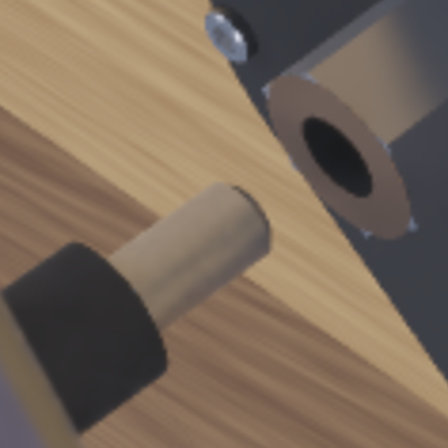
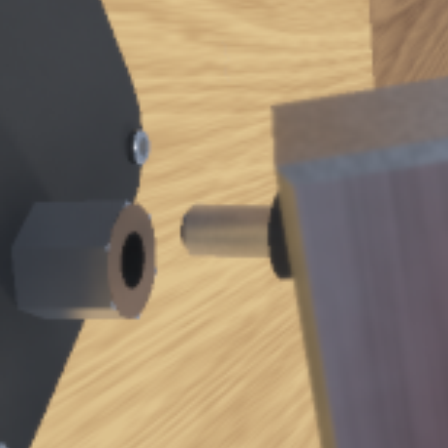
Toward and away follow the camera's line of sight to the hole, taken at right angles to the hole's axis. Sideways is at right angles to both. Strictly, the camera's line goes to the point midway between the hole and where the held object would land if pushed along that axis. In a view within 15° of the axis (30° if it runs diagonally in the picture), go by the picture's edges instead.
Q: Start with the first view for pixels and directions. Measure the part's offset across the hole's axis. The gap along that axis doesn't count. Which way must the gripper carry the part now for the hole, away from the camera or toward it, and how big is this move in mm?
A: Toward the camera, 4 mm.
